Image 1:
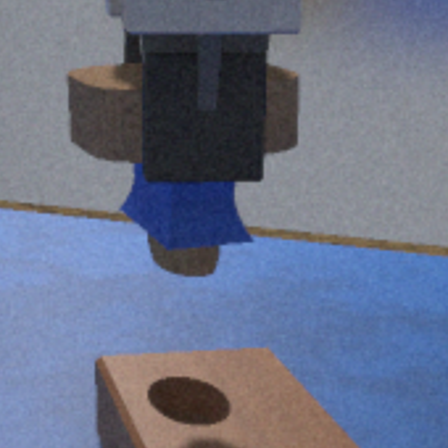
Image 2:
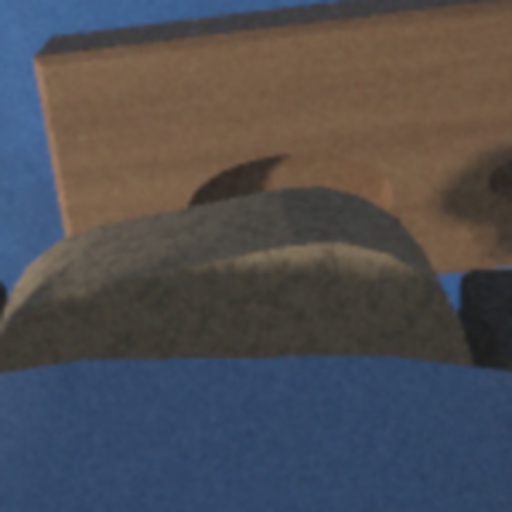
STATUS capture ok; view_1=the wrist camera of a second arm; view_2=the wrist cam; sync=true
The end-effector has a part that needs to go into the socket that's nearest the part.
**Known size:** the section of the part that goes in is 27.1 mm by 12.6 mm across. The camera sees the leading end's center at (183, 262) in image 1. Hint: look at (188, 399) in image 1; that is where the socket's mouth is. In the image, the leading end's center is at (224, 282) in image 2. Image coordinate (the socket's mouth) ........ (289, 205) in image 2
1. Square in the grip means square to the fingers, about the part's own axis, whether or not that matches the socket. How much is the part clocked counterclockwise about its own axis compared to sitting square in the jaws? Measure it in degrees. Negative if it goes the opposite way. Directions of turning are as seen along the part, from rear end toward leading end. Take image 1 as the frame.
11
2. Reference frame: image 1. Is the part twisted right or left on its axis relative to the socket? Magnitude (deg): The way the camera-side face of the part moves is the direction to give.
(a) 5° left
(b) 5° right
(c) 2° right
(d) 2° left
b
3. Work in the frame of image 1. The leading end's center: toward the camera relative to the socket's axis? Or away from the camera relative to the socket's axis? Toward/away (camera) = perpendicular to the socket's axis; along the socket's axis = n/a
Away
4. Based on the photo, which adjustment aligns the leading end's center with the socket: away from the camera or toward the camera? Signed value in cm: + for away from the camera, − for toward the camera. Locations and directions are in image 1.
-0.94
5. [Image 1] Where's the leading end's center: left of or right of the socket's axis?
Left
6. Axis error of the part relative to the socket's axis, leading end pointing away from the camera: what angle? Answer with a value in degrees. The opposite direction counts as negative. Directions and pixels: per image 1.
2
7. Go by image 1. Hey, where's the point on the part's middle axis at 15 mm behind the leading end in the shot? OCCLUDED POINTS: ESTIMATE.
(181, 187)
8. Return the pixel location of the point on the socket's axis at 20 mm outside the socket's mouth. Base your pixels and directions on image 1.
(189, 302)
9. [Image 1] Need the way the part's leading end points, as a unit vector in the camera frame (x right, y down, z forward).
[0.03, 0.94, 0.35]
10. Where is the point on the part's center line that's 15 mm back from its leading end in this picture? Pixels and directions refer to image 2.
(229, 343)
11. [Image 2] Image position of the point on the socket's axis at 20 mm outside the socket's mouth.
(299, 259)
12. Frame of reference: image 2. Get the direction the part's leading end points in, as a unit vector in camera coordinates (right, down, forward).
[-0.01, -0.34, 0.94]
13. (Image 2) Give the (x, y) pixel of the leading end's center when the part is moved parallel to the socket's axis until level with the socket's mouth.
(224, 208)
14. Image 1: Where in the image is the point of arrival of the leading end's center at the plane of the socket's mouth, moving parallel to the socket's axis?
(182, 384)
